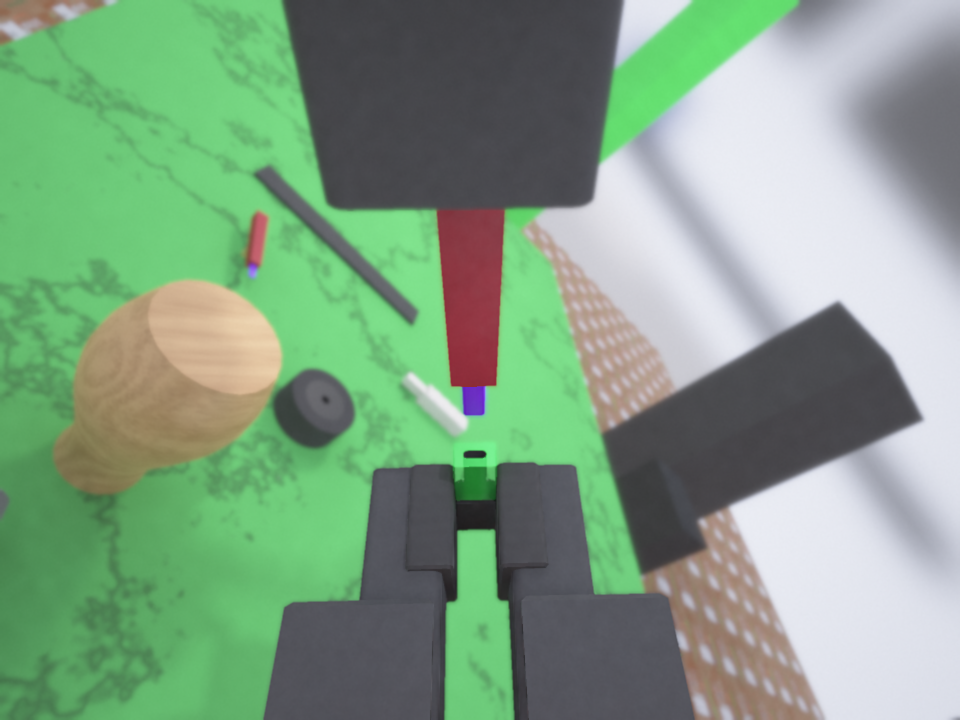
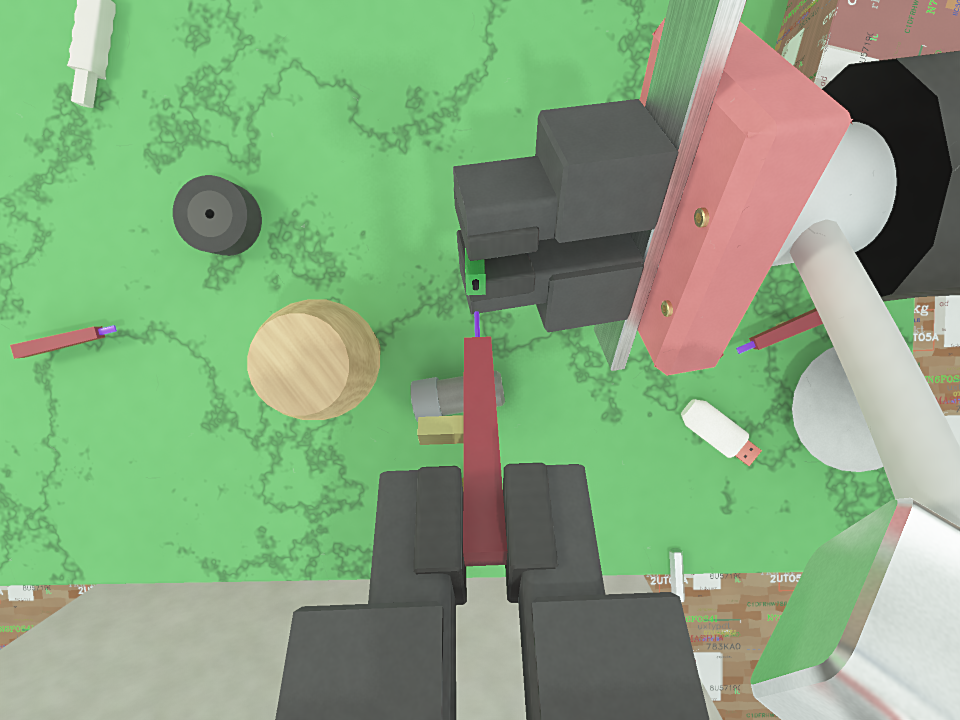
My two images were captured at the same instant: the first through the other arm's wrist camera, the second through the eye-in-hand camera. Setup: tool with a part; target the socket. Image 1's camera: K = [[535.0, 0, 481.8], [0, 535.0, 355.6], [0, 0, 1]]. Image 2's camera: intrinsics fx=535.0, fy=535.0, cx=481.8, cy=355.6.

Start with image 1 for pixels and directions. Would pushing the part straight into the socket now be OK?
Yes. It's lined up and straight, so push it straight in.
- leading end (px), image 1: (474, 413)
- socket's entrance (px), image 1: (474, 454)
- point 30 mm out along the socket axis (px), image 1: (472, 328)
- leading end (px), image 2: (476, 316)
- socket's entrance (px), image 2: (475, 284)
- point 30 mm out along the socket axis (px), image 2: (478, 374)
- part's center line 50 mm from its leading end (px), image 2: (483, 499)
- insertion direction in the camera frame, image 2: [-0.03, -0.79, 0.61]
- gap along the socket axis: 11 mm
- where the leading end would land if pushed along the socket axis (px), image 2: (475, 284)
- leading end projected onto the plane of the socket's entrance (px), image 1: (474, 454)

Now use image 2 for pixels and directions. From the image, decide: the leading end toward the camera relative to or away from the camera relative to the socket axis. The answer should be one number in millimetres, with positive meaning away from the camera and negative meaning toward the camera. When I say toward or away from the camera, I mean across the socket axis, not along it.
0
